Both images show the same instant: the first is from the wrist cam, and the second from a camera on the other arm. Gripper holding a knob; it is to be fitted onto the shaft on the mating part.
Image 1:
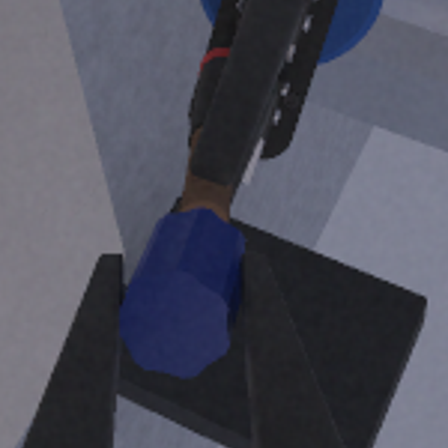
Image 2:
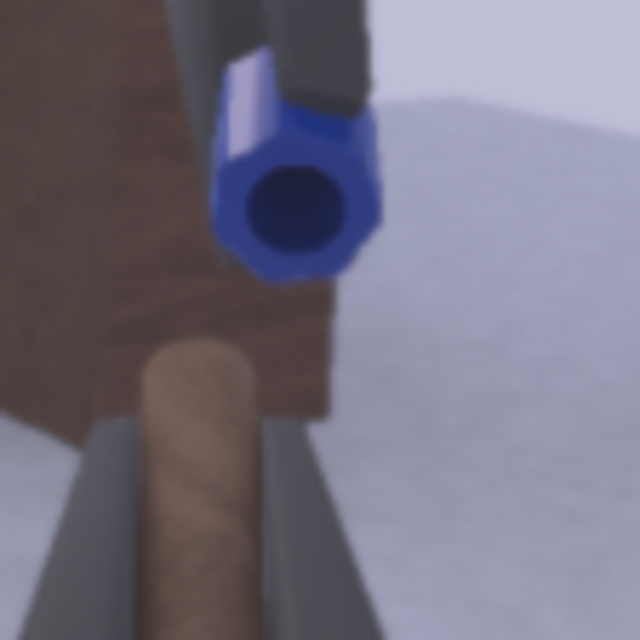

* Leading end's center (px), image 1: (197, 255)
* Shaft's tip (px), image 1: (203, 224)
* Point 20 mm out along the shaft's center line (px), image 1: (195, 283)
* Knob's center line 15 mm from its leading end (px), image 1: (180, 302)
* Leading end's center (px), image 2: (296, 210)
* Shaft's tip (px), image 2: (198, 384)
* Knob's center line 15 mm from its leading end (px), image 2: (294, 138)
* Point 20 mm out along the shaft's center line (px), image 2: (196, 241)
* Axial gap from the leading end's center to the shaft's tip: 27.6 mm
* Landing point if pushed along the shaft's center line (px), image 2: (312, 401)
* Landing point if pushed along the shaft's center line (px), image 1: (207, 176)
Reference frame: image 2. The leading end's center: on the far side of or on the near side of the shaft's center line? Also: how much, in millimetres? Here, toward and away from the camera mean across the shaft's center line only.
Far side, 2.1 mm
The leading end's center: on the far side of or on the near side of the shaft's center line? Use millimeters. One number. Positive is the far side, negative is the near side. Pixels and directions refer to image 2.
2.1
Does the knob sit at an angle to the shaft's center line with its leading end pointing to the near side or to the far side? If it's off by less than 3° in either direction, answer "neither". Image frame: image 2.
Near side
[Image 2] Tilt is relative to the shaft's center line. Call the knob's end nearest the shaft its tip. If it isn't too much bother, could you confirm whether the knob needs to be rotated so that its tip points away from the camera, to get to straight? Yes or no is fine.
Yes
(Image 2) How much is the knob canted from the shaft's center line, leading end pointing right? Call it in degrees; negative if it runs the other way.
-2
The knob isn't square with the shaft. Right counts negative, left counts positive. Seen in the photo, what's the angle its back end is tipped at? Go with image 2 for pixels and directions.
-2°
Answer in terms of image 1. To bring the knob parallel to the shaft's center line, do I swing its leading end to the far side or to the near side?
Near side
